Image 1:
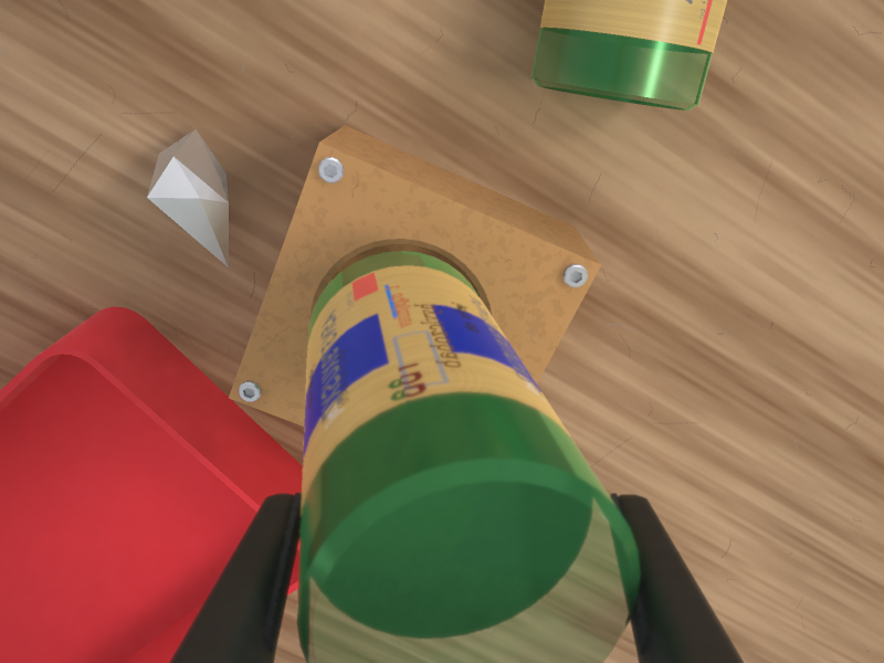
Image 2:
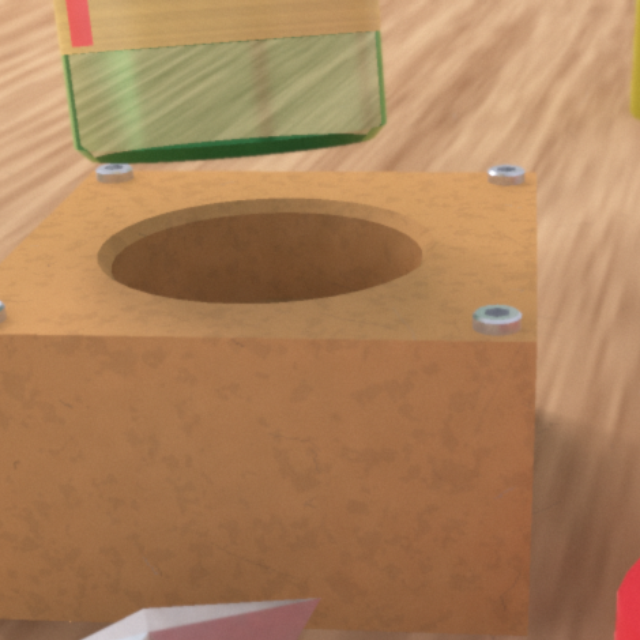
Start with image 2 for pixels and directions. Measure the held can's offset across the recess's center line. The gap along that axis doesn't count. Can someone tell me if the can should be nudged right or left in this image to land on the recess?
It should be nudged right.
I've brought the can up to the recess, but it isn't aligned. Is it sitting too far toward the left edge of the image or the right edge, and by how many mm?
The left edge, 4.3 mm
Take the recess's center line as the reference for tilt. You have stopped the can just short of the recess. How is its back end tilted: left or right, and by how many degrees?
Left, 2°
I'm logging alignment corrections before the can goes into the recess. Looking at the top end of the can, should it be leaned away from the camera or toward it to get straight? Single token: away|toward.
toward
